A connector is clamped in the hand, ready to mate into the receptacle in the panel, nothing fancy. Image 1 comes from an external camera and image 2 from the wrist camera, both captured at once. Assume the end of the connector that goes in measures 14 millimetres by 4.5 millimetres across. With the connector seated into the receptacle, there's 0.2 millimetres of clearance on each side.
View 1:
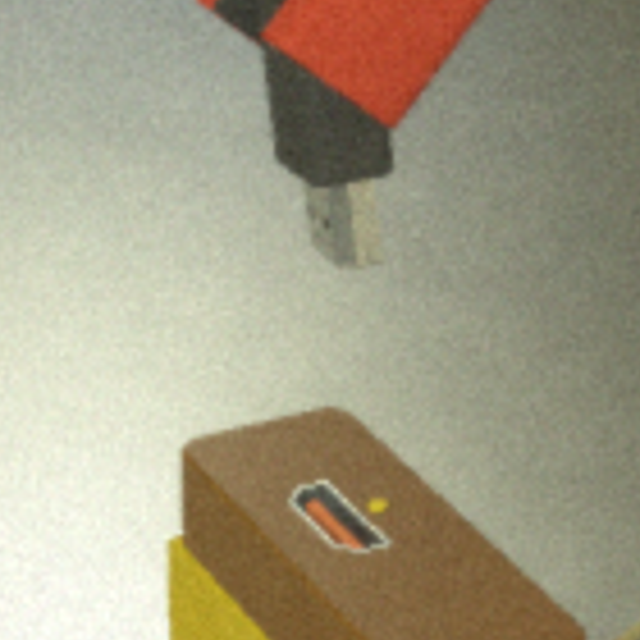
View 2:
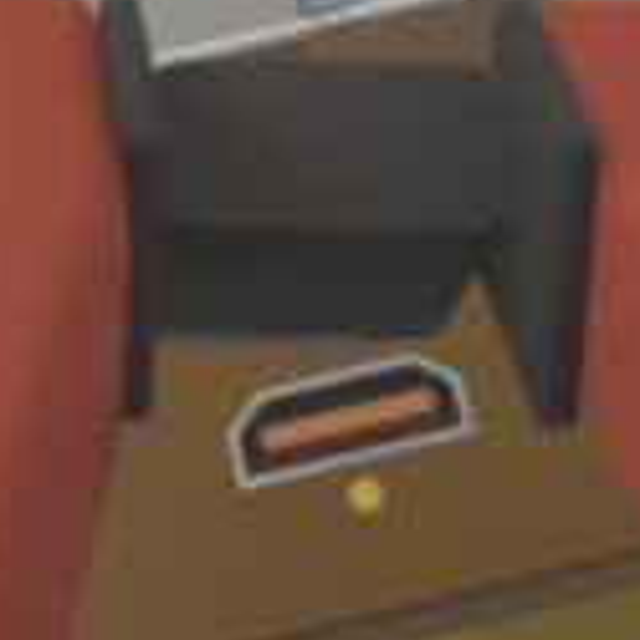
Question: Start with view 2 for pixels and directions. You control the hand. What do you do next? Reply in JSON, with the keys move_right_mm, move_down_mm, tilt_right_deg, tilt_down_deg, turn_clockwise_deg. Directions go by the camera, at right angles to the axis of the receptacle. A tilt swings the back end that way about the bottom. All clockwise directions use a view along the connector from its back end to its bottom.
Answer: {"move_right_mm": 1.4, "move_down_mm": -0.6, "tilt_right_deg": -14, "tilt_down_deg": 3, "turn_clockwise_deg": -12}
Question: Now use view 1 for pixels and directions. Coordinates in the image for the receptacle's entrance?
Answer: (334, 518)
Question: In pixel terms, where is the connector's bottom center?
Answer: (344, 254)
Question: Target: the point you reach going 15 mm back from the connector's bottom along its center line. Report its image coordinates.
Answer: (327, 111)
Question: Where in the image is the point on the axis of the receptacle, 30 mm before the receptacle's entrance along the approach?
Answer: (335, 264)
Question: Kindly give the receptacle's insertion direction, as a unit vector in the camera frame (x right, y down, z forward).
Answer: [0.00, 0.90, 0.43]
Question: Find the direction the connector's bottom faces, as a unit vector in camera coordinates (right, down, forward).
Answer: [0.12, 0.97, 0.22]
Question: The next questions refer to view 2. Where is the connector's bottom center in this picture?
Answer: (263, 310)
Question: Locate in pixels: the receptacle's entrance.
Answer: (346, 416)
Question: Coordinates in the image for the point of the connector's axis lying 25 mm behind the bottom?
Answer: (321, 159)
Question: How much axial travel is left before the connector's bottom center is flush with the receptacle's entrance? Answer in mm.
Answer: 32 mm
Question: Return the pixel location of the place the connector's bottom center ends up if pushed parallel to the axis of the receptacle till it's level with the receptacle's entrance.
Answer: (325, 426)
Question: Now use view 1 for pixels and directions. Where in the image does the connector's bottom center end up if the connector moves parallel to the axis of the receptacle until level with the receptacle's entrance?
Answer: (343, 523)
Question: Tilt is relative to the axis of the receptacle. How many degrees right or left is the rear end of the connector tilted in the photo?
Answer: 7° left.
